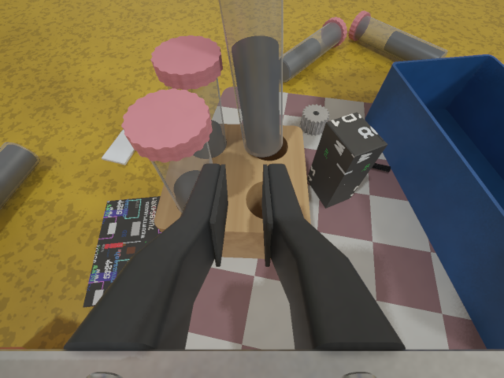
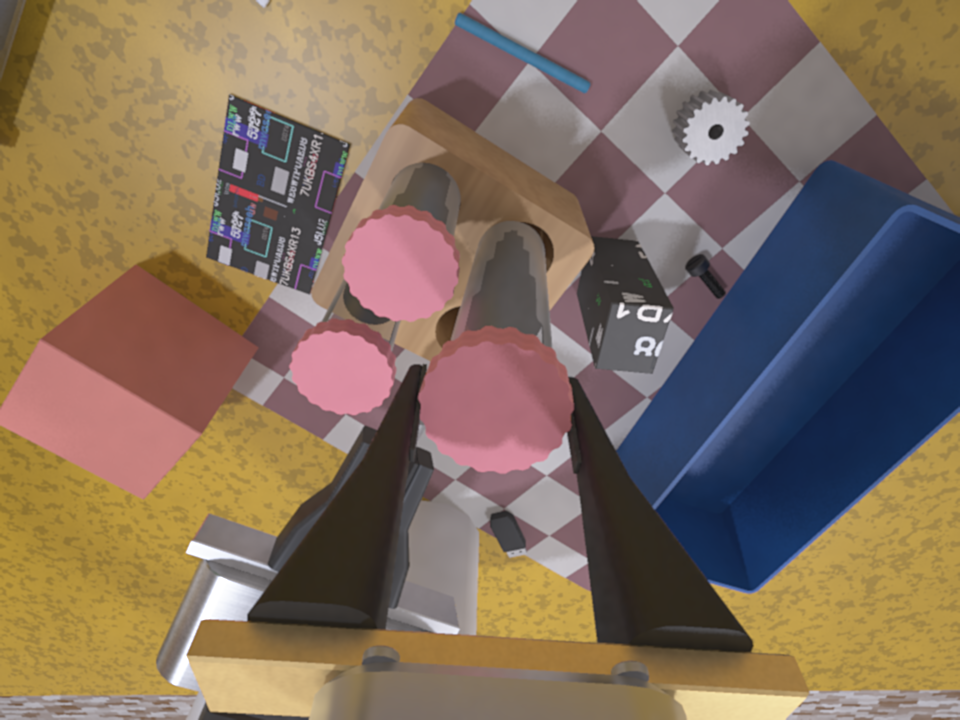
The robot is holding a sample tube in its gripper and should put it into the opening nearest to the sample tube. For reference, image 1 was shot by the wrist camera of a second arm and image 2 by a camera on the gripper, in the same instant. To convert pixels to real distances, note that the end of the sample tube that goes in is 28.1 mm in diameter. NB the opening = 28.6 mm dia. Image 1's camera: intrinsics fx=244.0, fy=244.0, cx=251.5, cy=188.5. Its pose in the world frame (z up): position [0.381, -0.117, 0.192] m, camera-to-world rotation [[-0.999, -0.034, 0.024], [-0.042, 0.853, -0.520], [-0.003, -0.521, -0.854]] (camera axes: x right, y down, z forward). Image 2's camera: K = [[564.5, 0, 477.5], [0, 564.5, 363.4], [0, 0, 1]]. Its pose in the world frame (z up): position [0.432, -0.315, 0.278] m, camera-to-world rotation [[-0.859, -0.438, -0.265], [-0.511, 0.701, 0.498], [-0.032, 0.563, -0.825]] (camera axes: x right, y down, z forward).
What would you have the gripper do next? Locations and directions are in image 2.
Swing the sample tube's back end 2 deg to the right and 7 deg away from the viewer, pivoting on its tip. Move the sample tube 3.9 mm to the right and 1.7 mm away from the viewer. Then guide it straight in.
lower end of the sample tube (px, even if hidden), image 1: (263, 143)
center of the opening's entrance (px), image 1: (268, 145)
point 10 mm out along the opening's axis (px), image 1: (269, 135)
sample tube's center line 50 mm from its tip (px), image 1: (257, 78)
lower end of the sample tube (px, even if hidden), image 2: (510, 254)
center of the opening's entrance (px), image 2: (520, 254)
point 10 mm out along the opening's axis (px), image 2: (520, 264)
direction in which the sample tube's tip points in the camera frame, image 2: [0.08, -0.46, 0.88]
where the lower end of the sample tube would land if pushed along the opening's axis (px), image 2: (510, 251)
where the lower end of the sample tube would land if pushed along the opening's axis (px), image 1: (262, 146)
